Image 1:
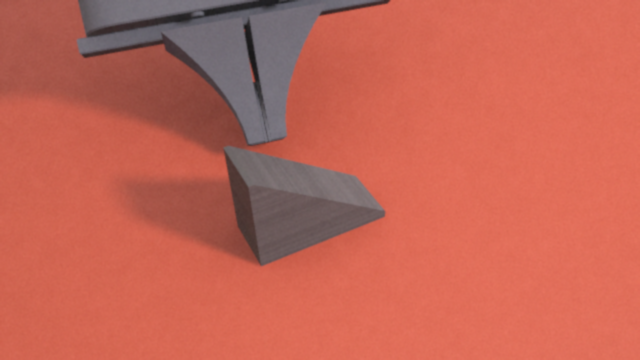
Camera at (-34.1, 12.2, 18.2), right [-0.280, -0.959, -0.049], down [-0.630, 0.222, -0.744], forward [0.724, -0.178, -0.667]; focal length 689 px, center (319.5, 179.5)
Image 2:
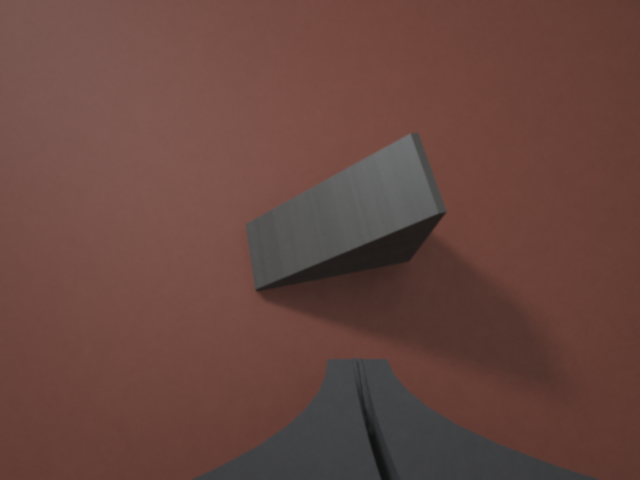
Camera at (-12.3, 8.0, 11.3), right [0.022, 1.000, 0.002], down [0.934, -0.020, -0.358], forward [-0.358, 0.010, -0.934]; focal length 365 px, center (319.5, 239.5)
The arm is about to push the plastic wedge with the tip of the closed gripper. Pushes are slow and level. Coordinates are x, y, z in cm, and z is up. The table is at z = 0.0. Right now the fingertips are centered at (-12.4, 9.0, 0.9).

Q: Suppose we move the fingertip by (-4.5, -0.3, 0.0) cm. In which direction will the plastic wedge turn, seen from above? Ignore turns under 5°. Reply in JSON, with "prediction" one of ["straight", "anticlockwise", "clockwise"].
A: {"prediction": "clockwise"}

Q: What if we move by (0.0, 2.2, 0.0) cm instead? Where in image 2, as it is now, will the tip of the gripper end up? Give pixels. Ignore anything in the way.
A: (439, 370)
